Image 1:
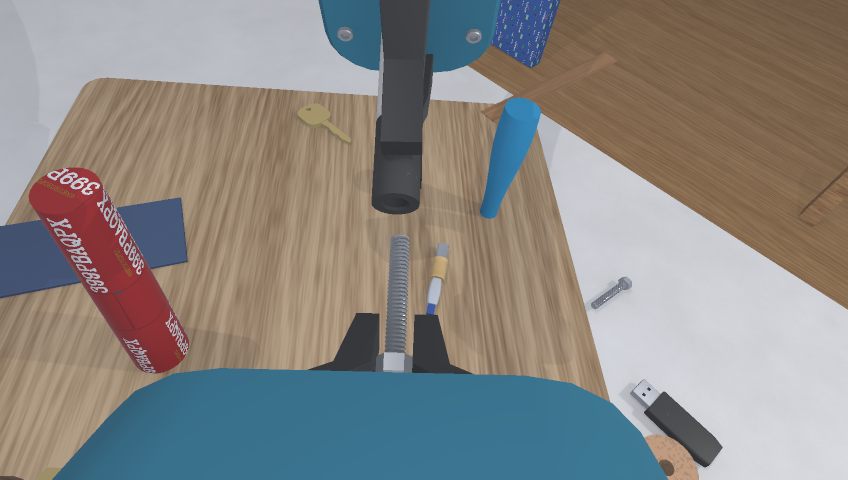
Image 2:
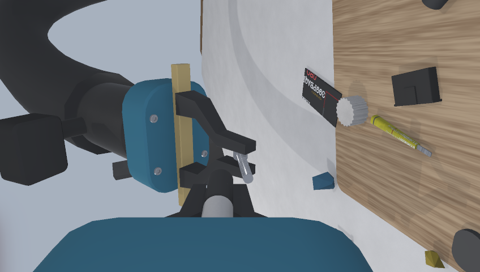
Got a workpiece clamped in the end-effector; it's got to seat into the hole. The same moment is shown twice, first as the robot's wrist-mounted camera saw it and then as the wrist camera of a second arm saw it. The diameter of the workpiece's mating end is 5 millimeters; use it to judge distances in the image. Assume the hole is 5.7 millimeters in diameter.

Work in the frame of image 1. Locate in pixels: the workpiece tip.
(400, 238)
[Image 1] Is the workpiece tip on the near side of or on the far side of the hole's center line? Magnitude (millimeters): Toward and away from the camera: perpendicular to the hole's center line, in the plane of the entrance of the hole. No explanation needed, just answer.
Far side, 12.6 mm
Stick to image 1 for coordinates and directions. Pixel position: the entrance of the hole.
(395, 204)
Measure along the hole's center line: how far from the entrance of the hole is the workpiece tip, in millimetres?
3.4 mm
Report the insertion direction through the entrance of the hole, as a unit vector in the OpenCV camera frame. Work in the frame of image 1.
[0.02, -0.92, 0.39]
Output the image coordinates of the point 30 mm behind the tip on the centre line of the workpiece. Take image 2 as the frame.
(240, 155)
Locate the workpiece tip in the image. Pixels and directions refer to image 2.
(248, 179)
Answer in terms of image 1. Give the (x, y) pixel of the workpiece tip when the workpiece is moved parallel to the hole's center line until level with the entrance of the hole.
(400, 226)
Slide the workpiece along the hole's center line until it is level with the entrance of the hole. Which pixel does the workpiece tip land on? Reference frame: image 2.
(248, 182)
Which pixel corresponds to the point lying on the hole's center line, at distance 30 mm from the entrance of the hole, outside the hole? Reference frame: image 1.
(390, 331)
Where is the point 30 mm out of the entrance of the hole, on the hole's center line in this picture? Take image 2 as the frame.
(223, 156)
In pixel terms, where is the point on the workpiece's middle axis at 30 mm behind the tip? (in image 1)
(394, 355)
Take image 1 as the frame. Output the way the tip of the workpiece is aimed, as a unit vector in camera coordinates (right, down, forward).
[0.02, -0.88, 0.47]
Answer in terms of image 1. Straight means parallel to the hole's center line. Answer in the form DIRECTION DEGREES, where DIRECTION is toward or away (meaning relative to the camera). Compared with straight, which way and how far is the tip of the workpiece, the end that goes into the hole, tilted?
away 5
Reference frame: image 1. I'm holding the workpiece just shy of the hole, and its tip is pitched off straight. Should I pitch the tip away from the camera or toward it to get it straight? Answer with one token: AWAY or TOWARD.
TOWARD
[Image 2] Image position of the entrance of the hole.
(220, 180)
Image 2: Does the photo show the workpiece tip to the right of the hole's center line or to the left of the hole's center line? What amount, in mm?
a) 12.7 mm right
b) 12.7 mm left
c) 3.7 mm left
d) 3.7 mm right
a
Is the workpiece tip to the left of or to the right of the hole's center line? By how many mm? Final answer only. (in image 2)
Right, 12.7 mm
